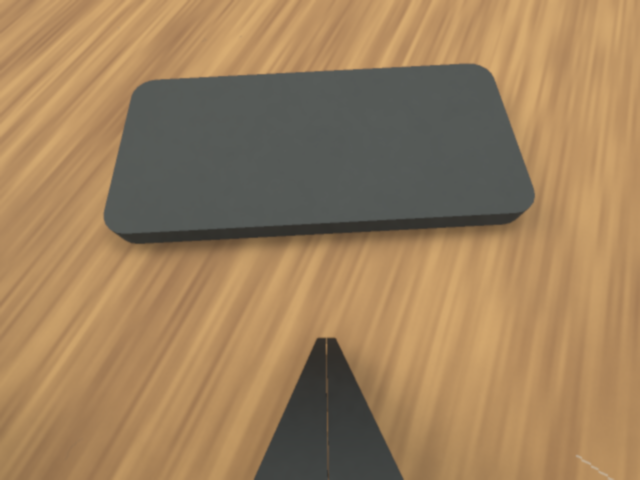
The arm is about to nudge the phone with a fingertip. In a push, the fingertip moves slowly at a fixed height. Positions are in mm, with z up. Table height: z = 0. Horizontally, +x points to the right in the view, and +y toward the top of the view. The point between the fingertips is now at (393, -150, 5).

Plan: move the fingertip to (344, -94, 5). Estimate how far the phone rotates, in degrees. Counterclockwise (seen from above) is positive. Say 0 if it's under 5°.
-14
